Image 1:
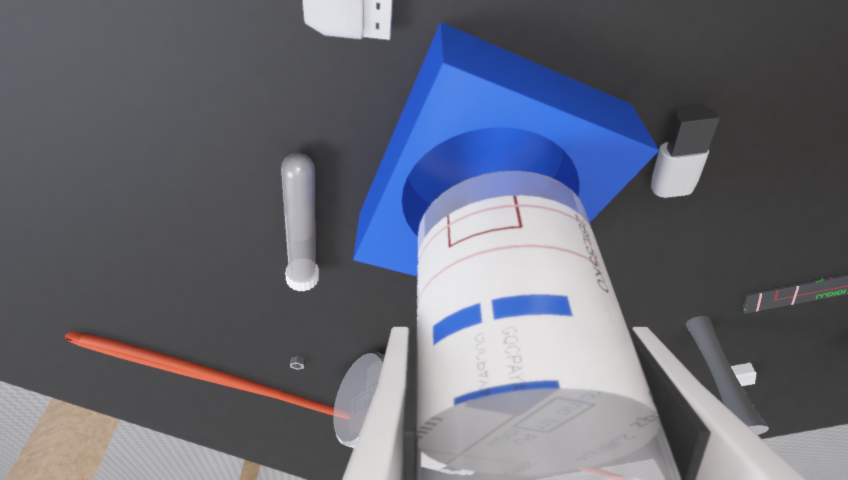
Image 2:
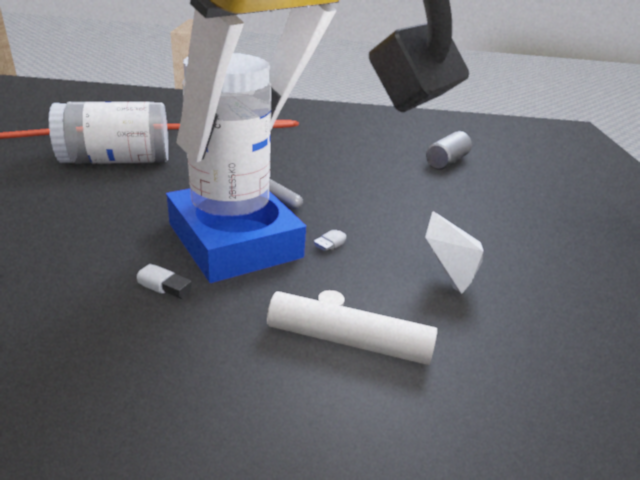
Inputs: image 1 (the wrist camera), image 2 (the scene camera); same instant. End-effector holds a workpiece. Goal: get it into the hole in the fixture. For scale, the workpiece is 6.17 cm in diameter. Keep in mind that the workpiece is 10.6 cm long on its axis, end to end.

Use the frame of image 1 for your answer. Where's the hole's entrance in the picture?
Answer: (489, 203)
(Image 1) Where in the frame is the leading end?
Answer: (500, 232)
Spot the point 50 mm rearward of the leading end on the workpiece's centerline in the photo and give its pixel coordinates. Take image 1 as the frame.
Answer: (519, 352)
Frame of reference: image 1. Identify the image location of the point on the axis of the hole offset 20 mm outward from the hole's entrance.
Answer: (494, 241)
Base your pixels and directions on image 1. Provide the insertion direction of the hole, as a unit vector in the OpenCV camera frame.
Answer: [0.00, -0.73, 0.68]
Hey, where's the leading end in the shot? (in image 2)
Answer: (230, 198)
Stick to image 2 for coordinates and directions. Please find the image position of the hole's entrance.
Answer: (237, 211)
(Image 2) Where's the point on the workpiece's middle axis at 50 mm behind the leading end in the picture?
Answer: (228, 139)
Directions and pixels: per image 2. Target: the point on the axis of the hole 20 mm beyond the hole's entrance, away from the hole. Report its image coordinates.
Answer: (237, 189)
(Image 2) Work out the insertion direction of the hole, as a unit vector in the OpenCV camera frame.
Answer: [-0.07, 0.83, 0.55]
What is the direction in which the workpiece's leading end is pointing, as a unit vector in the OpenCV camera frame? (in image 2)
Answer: [-0.07, 0.83, 0.55]
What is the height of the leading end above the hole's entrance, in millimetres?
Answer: 11.1 mm
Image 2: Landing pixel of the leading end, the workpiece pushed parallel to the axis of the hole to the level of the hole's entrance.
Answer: (230, 210)
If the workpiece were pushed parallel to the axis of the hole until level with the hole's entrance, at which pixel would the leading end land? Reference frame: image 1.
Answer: (497, 212)
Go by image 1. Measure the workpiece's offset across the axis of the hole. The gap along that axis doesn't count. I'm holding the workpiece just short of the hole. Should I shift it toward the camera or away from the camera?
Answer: I should shift it toward the camera.
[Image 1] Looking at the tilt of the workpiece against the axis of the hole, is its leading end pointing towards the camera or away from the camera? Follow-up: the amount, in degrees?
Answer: 0°
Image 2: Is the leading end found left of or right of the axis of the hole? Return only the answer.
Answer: left
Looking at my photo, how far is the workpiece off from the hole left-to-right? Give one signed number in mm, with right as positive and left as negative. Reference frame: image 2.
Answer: -5.9 mm
